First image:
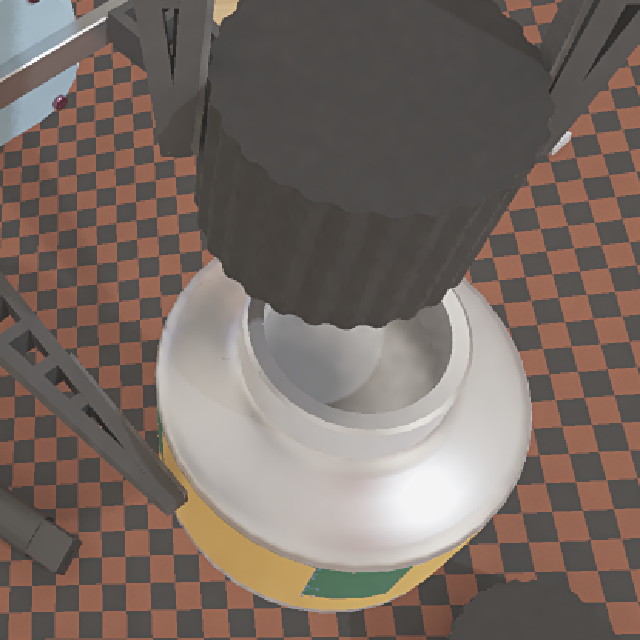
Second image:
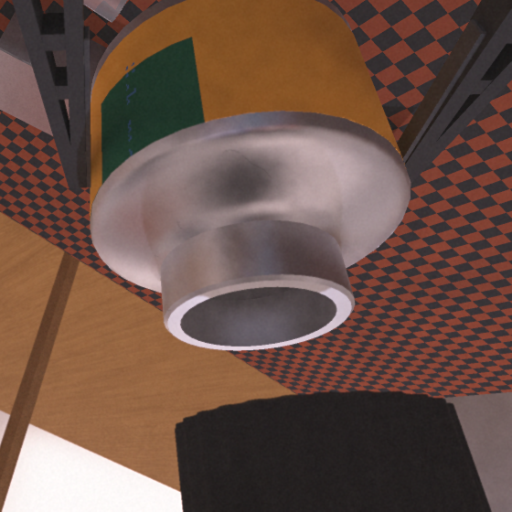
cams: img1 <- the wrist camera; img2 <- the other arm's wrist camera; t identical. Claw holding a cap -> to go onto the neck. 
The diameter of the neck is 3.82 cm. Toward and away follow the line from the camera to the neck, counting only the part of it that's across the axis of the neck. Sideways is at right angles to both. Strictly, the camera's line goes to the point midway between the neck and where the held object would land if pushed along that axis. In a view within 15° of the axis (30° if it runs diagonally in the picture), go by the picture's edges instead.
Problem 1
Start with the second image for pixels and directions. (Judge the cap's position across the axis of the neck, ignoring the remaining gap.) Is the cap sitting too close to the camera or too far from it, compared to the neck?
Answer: Too close
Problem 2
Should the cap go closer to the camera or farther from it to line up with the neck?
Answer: Farther
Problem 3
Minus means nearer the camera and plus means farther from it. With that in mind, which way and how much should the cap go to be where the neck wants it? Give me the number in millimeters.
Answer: +10.3 mm
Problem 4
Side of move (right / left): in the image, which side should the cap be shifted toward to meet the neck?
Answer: Left
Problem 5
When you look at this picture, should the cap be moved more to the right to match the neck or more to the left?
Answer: left
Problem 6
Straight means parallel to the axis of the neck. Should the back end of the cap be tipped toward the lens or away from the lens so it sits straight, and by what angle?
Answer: Toward the lens, 2°
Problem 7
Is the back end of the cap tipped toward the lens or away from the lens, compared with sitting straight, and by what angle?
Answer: Away from the lens, 2°
